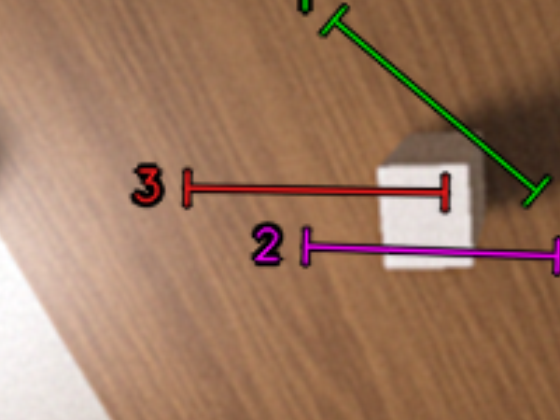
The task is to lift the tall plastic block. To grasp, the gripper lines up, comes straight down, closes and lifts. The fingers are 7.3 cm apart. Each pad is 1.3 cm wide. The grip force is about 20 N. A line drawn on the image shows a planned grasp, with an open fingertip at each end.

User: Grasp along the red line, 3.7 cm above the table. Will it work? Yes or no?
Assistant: No
